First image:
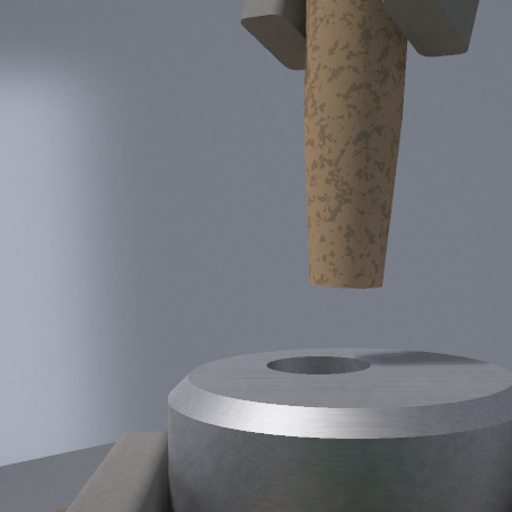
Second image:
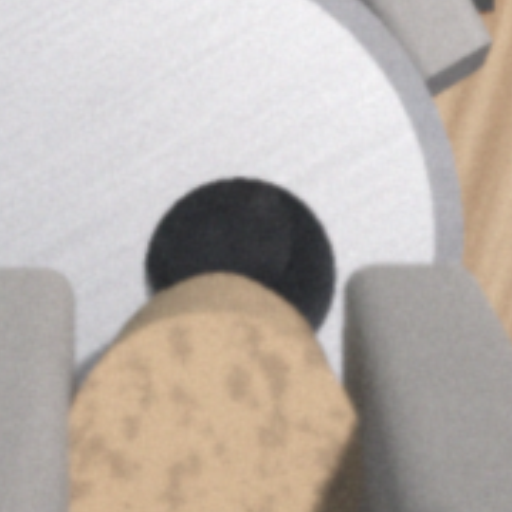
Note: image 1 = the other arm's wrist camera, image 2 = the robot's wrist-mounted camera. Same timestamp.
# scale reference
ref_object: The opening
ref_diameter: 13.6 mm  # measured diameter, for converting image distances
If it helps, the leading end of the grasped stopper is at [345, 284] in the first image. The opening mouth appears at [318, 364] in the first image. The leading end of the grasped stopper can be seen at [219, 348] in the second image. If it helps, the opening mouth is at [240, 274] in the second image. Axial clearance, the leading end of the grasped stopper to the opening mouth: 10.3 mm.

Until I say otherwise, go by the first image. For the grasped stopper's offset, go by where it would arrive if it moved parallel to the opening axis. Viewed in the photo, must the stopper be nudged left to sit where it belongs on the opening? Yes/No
Yes
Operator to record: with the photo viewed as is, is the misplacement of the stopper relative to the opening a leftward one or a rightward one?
Rightward
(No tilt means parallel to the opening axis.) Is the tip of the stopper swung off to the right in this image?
No.
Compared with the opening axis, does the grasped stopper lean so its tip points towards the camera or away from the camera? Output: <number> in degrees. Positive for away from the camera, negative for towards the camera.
1
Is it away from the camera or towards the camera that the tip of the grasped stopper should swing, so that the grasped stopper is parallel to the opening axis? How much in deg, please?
1° towards
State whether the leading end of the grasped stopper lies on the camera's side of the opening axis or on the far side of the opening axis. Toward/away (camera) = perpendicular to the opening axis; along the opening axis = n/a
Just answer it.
Far side
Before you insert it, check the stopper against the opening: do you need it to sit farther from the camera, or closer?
Closer
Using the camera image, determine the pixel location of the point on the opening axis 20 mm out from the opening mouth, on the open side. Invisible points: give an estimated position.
[318, 210]
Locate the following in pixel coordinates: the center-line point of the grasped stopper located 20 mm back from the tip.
[352, 131]
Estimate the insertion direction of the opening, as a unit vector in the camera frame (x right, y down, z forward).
[0.00, 1.00, 0.06]
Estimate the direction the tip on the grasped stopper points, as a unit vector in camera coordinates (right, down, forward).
[-0.04, 1.00, 0.08]
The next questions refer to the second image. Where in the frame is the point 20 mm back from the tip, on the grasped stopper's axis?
[216, 391]
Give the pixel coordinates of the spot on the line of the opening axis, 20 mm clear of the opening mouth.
[255, 301]
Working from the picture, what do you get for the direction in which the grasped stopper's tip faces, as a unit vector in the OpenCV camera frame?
[0.05, 0.09, 0.99]
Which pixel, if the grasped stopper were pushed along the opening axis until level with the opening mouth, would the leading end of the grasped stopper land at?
[214, 331]
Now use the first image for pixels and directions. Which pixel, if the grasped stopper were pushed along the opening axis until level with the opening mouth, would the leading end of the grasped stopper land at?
[345, 361]
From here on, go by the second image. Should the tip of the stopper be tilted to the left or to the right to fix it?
The tip should be tilted to the left.
